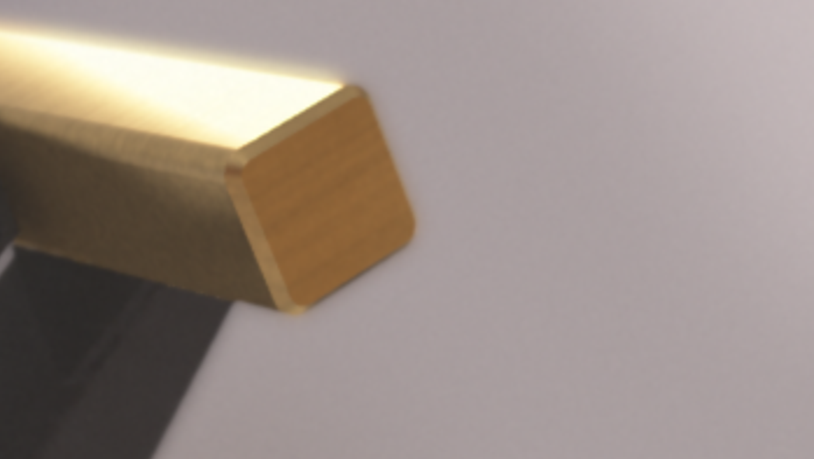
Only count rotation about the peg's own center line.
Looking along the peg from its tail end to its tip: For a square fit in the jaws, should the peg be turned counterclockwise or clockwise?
Counterclockwise
